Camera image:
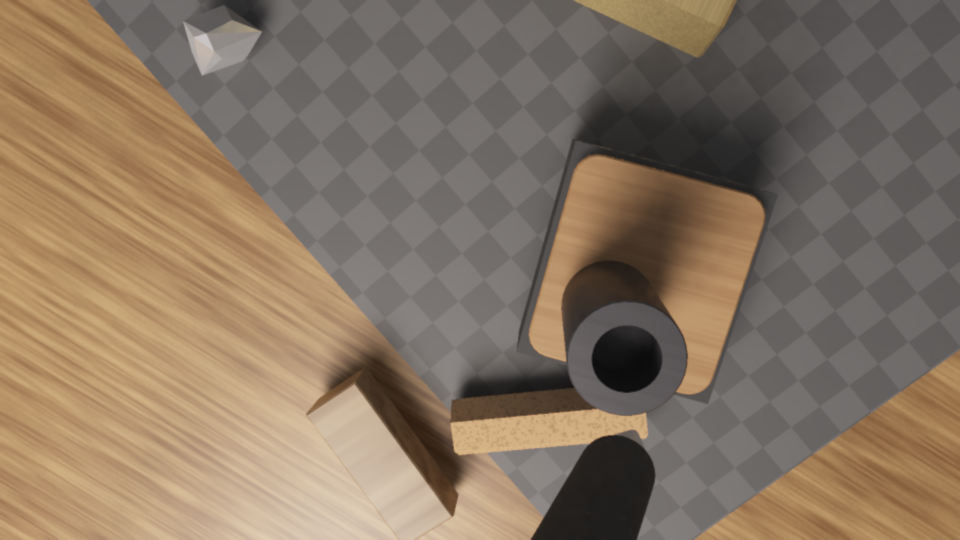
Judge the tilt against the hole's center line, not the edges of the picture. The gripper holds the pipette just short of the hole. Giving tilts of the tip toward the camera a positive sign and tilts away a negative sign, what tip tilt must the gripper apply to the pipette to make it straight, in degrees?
+7.3°
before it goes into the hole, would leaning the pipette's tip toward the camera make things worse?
no
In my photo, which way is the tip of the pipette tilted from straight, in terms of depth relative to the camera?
Away from the camera
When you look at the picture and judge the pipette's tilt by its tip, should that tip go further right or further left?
The tip should go further left.
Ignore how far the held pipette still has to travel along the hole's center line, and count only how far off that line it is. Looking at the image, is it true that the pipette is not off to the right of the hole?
Yes
